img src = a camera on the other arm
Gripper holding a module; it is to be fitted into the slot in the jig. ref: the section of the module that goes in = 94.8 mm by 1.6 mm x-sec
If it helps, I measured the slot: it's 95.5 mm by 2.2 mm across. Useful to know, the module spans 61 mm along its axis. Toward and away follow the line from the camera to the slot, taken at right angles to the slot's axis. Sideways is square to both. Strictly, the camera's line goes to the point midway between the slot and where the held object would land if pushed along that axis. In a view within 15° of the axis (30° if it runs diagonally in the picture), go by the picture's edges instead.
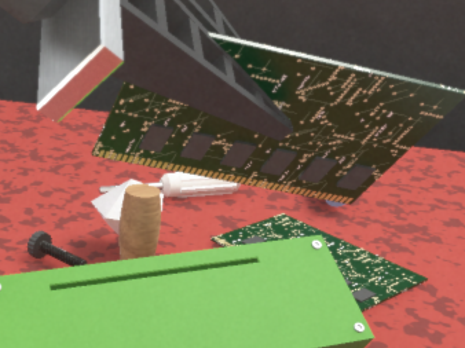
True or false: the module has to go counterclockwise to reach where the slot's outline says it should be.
True.

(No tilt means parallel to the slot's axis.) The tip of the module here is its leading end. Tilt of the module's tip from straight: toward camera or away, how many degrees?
Away, 4.8°

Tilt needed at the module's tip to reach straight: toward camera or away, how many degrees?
Toward, 4.8°

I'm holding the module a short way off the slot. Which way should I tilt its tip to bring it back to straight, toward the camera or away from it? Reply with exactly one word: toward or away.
toward

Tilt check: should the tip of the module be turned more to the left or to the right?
right

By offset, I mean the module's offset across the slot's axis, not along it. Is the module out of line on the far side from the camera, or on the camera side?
On the camera side, 6.7 mm.

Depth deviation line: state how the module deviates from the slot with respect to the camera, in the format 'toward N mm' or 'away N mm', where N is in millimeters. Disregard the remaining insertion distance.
toward 6.7 mm

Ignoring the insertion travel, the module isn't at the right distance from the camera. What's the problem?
It's too close to the camera.

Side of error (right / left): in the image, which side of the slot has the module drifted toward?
Right

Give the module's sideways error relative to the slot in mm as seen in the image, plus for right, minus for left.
+6.6 mm

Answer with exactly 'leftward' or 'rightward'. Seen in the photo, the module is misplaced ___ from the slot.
rightward
